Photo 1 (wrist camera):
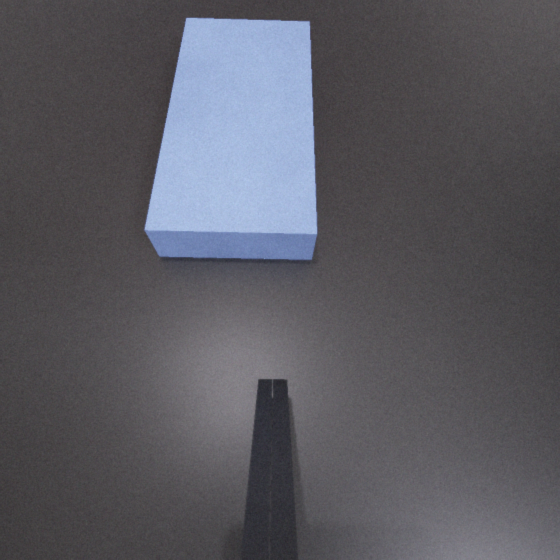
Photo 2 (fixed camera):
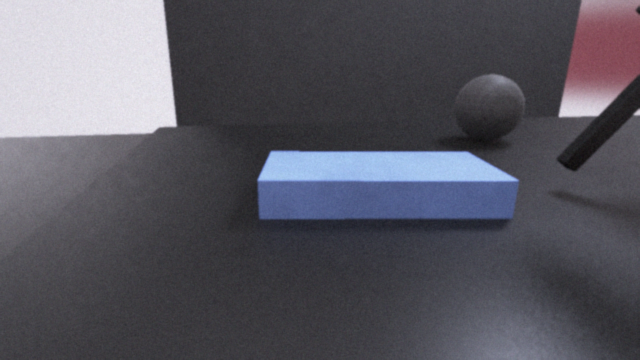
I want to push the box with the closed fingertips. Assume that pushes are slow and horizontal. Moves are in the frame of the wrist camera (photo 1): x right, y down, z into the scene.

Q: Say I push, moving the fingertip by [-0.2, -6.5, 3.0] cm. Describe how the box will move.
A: It slides along with almost no turn.
